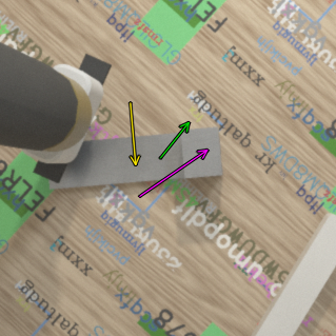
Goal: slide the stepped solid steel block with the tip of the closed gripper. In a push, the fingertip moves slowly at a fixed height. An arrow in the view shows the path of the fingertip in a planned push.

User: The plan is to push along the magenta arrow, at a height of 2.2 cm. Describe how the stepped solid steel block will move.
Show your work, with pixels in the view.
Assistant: The push goes from [139, 196] to [207, 150].
In the view, it goes mostly right.
The center of mass is at [163, 156].
The push's line passes below the center of mass.
Pushing right, below the center of mass, turns it counterclockwise.
Answer: It slides, and turns counterclockwise by about 20° (seen from above).
